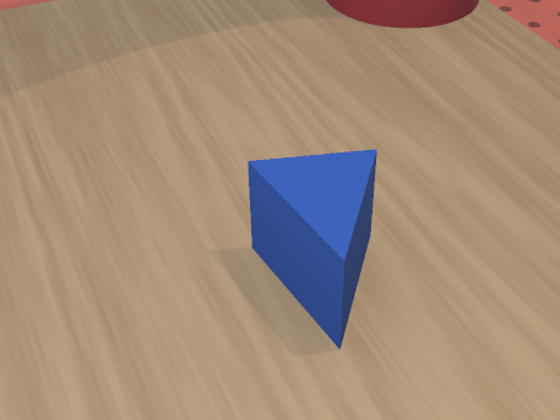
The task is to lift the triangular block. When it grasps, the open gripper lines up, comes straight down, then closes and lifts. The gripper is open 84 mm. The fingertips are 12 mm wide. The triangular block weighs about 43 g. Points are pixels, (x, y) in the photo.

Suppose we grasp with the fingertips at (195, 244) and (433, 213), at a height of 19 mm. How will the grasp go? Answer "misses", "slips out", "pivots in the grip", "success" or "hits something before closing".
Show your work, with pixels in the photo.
Way in: clear.
The fingers overlap it by 21 mm from their tips.
Width at the pads: 37 mm
Once gripped, the pads press on it about 25° from head-on.
Weight: about 43 g
Center of mass: (321, 232), 4 mm horizontally from the middle of where it's gripped
The pads can hold that.
Answer: success
